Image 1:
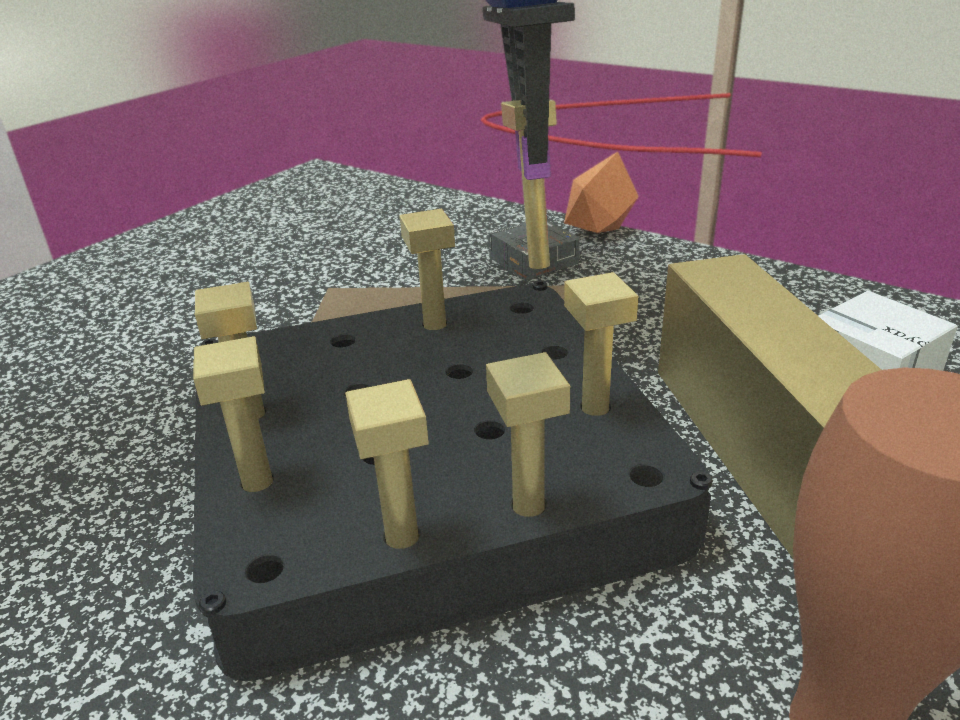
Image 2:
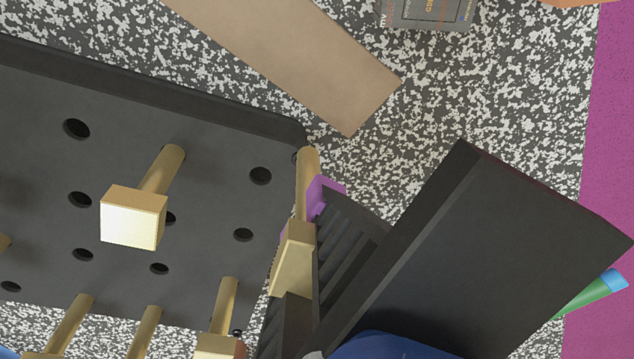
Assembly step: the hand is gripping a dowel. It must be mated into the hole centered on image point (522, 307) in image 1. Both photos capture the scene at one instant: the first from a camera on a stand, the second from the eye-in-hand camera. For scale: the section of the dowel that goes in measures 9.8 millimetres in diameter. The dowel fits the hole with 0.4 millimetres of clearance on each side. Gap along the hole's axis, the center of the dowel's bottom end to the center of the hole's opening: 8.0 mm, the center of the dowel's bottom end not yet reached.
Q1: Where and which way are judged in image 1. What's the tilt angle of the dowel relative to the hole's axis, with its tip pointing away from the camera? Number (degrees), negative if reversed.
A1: -6.6
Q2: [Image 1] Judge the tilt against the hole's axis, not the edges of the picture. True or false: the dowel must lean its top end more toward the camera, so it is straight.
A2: True
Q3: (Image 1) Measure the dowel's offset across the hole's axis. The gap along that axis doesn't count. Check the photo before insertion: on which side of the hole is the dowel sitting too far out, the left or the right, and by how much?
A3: The right, 8.2 mm
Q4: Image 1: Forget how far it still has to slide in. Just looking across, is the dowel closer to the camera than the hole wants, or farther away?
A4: farther away
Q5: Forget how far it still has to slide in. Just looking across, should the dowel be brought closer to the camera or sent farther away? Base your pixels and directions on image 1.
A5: closer
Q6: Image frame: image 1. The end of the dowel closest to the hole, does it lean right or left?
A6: It leans right.
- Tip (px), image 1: [539, 265]
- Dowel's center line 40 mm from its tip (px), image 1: [533, 180]
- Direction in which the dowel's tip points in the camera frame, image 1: [0.10, 0.90, 0.43]
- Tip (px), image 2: [308, 156]
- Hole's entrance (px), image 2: [260, 176]
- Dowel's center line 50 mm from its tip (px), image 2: [310, 222]
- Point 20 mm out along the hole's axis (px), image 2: [255, 203]
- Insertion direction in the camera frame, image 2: [-0.03, -0.57, 0.82]
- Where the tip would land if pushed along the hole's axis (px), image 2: [308, 147]
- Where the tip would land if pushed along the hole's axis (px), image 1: [539, 280]
